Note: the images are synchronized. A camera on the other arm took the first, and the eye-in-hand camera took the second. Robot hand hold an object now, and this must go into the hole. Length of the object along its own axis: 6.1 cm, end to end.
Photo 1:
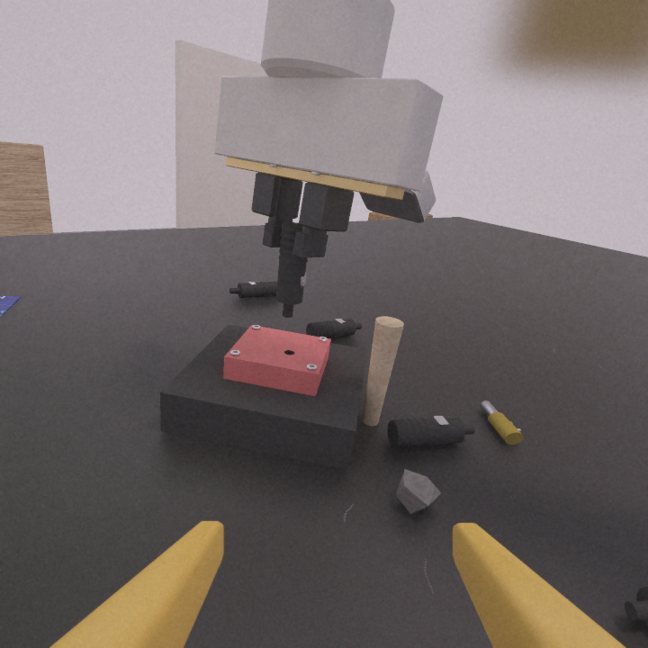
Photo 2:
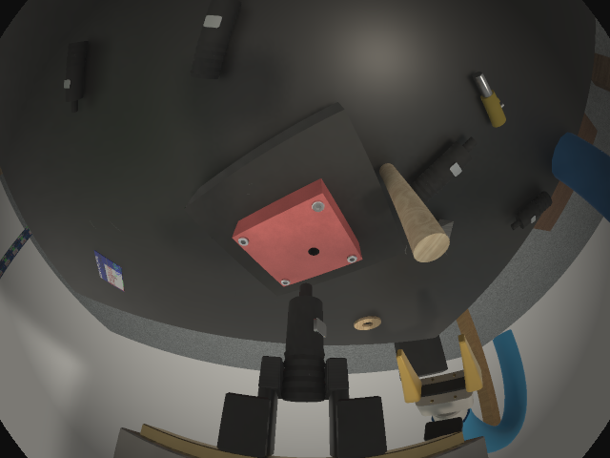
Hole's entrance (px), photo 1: (289, 352)
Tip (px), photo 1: (287, 315)
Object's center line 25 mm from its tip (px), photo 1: (291, 280)
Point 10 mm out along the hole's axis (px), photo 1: (290, 339)
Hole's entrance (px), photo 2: (313, 251)
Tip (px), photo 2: (306, 286)
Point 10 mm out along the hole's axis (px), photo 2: (313, 263)
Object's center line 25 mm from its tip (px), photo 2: (305, 327)
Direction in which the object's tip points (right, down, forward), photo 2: [0.02, -0.64, 0.76]
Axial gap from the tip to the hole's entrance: 26.2 mm
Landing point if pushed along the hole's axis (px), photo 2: (306, 252)
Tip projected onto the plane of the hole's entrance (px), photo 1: (284, 350)
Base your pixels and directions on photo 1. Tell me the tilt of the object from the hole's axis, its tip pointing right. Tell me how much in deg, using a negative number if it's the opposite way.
0
